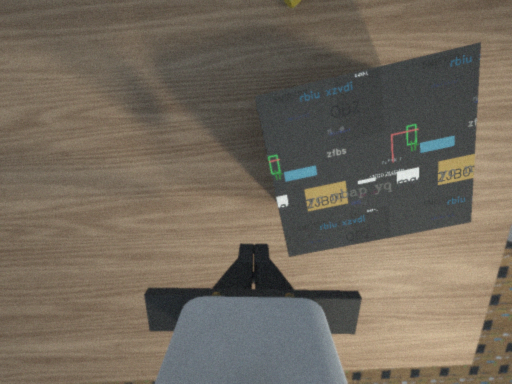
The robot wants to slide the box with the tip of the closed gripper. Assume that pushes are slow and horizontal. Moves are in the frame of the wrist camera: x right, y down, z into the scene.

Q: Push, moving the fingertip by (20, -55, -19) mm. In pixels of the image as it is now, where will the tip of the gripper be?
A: (287, 170)

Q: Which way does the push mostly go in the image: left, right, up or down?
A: up

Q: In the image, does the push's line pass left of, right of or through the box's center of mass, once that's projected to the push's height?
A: Left of it

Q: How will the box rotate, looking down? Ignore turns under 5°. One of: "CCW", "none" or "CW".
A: CW
